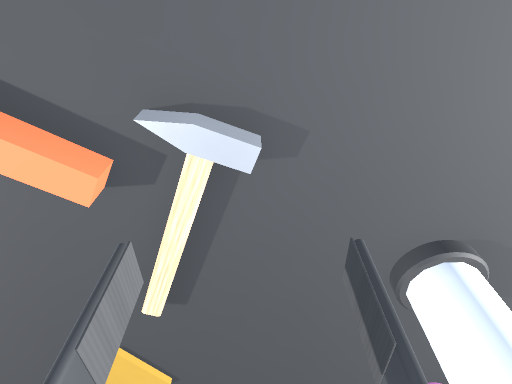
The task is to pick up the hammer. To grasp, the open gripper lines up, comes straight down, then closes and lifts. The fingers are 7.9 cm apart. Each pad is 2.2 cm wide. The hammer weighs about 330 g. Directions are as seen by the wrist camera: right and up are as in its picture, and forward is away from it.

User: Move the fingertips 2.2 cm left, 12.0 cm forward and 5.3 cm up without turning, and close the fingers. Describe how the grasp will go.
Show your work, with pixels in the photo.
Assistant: Open fingertips: [168, 157] and [271, 155]
Their height above the table: 1.2 cm
Way in: clear.
The fingers overlap it by 1.1 cm from their tips.
Width at the pads: 6.1 cm
Once gripped, the pads press on it about 15° from head-on.
Weight: about 330 g
Center of mass: [204, 155], 1.2 cm horizontally from the middle of where it's gripped
The pads can hold that.
Answer: It's held firmly, and lifts cleanly.

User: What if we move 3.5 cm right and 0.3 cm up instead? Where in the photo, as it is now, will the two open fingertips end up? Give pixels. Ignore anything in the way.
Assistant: [229, 254] and [437, 251]

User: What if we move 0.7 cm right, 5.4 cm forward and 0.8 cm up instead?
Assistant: [187, 225] and [330, 222]

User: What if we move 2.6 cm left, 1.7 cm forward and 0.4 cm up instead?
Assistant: [93, 245] and [275, 242]

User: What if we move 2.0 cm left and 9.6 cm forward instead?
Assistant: [161, 230] and [276, 228]

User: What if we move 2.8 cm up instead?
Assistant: [137, 188] and [346, 184]

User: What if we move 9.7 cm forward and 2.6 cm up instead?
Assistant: [191, 193] and [305, 191]

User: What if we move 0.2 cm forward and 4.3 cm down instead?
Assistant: [139, 372] and [344, 368]

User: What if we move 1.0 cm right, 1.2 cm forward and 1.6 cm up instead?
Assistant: [171, 218] and [360, 215]
